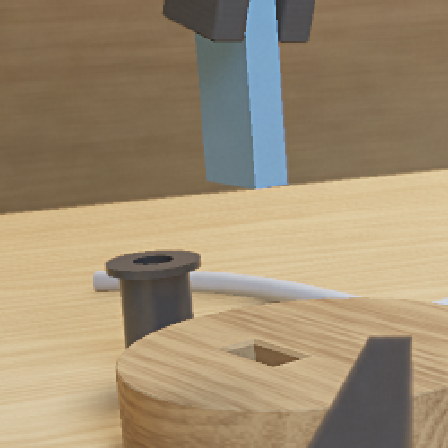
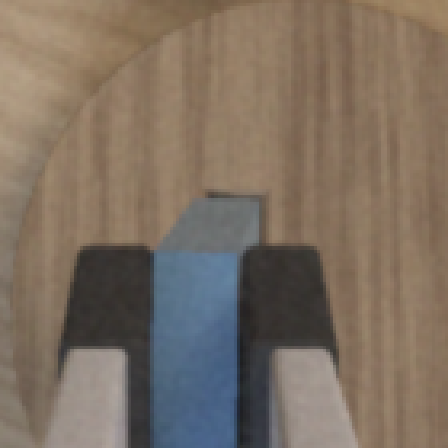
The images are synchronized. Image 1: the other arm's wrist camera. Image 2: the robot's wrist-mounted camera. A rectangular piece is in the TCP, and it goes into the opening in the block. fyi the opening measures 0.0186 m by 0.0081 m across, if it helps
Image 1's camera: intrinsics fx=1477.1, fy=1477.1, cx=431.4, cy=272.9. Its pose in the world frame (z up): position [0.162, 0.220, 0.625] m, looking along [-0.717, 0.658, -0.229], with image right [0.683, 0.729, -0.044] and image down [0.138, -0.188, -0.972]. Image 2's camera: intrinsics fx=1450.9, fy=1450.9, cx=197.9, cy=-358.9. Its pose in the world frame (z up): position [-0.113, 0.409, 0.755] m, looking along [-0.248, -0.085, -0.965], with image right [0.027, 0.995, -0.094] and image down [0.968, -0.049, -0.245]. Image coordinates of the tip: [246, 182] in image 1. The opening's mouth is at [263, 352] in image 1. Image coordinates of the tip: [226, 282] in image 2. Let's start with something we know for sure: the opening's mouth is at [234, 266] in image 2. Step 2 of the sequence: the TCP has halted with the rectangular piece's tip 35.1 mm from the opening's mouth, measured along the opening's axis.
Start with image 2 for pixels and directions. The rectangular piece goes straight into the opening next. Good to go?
Not yet. Shift the rectangular piece 1.5 mm left and 4.0 mm down in the image. Then push it straight in.
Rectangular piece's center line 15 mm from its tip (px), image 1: [241, 109]
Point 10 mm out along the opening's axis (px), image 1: [260, 305]
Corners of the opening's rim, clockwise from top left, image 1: [222, 348], [254, 340], [306, 356], [273, 365]
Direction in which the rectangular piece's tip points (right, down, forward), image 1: [0.04, 0.97, 0.23]
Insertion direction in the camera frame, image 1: [0.04, 0.97, 0.23]
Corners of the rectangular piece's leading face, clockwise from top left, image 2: [194, 197], [259, 199], [258, 369], [192, 366]
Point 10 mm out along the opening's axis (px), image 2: [229, 280]
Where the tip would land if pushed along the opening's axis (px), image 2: [245, 236]
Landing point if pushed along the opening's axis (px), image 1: [258, 347]
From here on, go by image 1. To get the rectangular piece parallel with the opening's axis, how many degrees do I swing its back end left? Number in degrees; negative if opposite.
0
